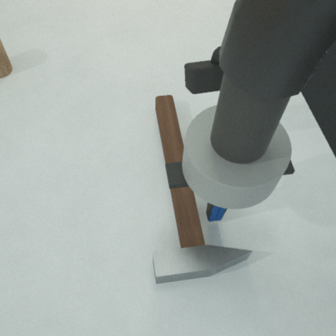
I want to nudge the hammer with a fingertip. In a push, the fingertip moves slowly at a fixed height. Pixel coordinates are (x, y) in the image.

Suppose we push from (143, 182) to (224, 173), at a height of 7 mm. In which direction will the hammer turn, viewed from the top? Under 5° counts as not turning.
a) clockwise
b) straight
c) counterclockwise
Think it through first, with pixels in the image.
In the image, it goes mostly right.
The center of mass is at (190, 249).
The push's line passes above the center of mass.
Pushing right, above the center of mass, turns it clockwise.
Answer: a
